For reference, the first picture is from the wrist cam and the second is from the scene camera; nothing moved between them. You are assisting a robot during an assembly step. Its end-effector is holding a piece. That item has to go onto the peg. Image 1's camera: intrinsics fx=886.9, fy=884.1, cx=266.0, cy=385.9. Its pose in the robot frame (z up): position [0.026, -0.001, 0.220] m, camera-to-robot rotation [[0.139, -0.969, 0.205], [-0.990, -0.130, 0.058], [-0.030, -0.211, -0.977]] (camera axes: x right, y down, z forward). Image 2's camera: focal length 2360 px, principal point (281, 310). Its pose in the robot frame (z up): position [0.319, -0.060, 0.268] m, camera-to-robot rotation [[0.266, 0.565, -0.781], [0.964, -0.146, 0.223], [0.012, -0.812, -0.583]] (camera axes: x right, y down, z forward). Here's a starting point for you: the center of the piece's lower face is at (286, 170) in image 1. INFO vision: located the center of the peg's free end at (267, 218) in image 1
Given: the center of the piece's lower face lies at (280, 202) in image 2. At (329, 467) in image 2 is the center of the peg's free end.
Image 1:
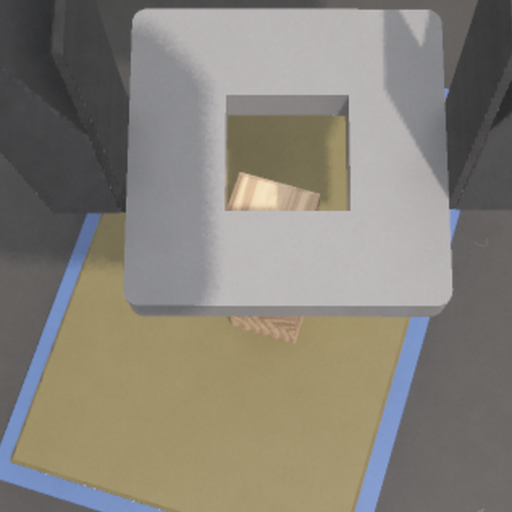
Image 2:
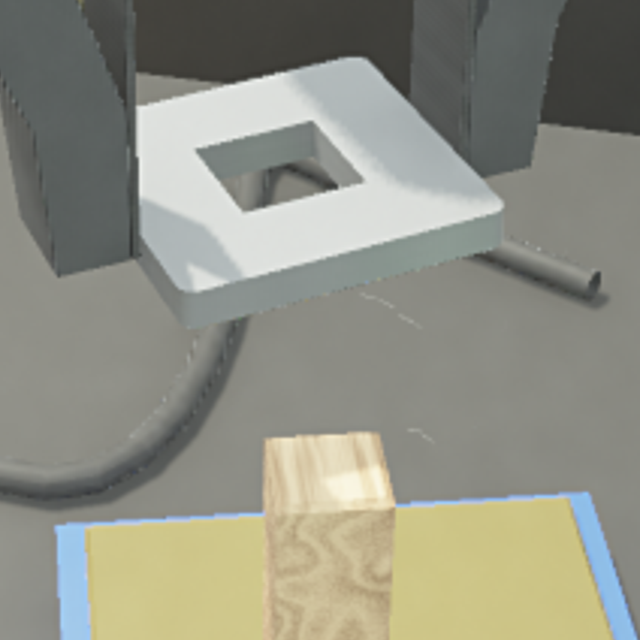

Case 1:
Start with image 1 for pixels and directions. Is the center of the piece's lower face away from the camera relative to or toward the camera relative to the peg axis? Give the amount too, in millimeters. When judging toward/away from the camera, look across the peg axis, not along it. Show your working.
Image 1: bottom at (286, 170), peg at (267, 218)
Image 2: bottom at (280, 202), peg at (329, 467)
Let g be the gap along the axis, d the offset away from image 1's camera, and s the offset to the right in image 1
s ≈ 3.4 mm
In image 1 it looks 6.3 mm out along the axis: 0.39 g + 0.92 d - 0.02 s = 6.3
In image 2 it looks 32.8 mm out along the axis: 0.77 g - 0.56 d - 0.3 s = 32.8
Solving: g = 37.4 mm, d = -8.9 mm
So: 8.9 mm toward

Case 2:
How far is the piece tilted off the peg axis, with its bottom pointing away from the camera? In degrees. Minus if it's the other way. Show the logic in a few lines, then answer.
If it were straight, the piece would be seen about 26° from end-on
It's seen about 25° from end-on
Its back end leans 26 - 25 = 1° toward the camera, so its bottom points away from the camera
So: 1

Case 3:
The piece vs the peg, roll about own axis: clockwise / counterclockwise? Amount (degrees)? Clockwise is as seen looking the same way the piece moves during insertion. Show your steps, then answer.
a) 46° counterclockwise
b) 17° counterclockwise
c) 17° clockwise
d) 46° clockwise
Across its bottom, its midline runs from (133, 169) to (439, 170)
Matched to the peg, that would run from (142, 128) to (433, 212)
So it's rolled about 17° counterclockwise
So: b
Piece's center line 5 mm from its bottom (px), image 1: (287, 153)
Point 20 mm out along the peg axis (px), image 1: (263, 168)
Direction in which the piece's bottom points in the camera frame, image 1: [0.00, 0.19, 0.98]
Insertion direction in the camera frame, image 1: [0.03, 0.21, 0.98]
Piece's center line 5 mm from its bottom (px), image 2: (279, 168)
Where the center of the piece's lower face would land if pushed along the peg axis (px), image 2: (276, 435)
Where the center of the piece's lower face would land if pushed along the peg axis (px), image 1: (288, 263)
